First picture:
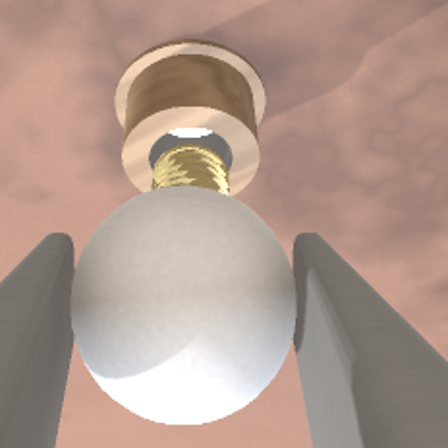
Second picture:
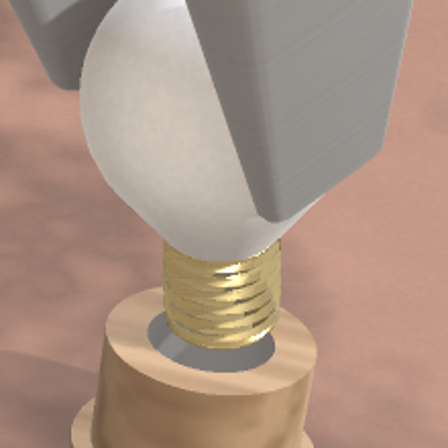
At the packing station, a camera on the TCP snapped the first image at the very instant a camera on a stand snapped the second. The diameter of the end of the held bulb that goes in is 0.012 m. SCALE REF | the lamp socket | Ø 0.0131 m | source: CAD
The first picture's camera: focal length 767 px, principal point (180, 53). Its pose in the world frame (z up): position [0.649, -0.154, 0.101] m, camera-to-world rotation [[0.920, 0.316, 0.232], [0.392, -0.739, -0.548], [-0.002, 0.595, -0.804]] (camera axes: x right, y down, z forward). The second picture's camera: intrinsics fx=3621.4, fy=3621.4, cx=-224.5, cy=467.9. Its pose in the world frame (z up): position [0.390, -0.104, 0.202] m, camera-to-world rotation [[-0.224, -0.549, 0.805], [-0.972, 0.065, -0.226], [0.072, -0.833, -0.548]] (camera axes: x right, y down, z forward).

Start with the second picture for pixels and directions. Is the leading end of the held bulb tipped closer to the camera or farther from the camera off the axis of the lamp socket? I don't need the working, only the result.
farther
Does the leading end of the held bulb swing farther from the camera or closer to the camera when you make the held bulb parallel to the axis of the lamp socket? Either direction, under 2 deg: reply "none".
closer
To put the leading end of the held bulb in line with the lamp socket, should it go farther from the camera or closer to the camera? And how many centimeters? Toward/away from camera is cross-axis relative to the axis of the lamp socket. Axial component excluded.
closer, 0.1 cm
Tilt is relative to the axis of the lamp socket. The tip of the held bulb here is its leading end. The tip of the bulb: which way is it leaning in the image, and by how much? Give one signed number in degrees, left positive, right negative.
-7°
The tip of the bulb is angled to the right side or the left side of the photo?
It is angled to the right side.
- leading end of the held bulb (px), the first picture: (191, 175)
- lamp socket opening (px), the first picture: (190, 158)
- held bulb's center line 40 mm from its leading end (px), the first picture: (178, 379)
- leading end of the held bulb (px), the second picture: (221, 314)
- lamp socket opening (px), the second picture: (211, 338)
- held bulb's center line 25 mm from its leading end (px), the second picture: (221, 119)
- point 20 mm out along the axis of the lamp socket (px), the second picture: (239, 165)
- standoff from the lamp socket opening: 0.3 cm
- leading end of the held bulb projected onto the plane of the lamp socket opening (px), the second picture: (218, 335)
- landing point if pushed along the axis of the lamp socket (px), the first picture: (191, 163)
